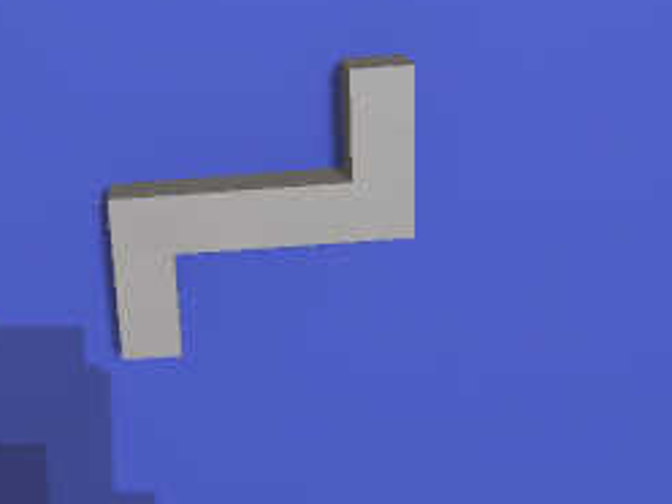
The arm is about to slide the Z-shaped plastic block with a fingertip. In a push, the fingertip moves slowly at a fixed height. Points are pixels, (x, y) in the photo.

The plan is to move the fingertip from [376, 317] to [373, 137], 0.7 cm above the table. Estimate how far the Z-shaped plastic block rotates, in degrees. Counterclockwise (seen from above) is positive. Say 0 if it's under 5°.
38
